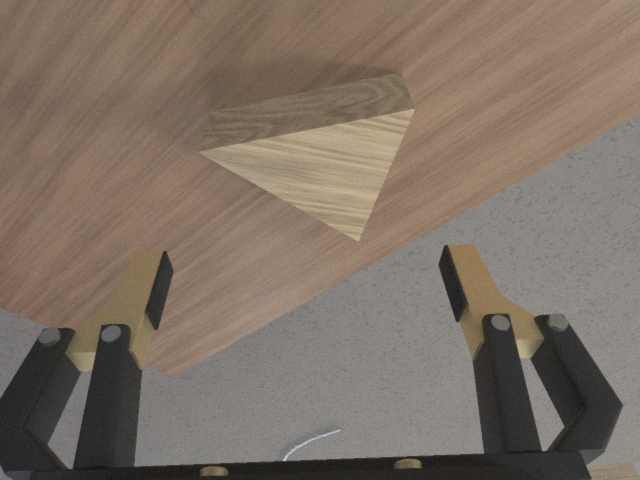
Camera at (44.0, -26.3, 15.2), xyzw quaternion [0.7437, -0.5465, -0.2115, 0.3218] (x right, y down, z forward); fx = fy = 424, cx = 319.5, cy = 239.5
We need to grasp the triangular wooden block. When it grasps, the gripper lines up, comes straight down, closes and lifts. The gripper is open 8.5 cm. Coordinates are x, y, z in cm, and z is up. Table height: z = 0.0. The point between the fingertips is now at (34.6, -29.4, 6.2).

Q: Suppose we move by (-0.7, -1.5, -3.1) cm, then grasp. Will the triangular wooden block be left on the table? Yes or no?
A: Yes

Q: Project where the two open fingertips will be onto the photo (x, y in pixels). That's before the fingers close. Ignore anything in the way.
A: (228, 218) and (448, 214)

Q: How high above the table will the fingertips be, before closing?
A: 3.0 cm

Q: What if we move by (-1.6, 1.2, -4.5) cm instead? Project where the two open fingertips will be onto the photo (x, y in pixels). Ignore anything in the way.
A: (158, 198) and (368, 194)

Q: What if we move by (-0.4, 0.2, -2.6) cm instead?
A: (177, 213) and (412, 209)

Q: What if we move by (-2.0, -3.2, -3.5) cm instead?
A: (262, 243) and (463, 238)

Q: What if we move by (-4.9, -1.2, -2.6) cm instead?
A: (201, 293) and (394, 288)

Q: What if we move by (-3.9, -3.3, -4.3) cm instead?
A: (257, 259) and (440, 255)

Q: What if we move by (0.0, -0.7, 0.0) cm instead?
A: (193, 265) and (459, 258)

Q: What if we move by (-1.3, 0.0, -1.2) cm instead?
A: (175, 258) and (414, 253)
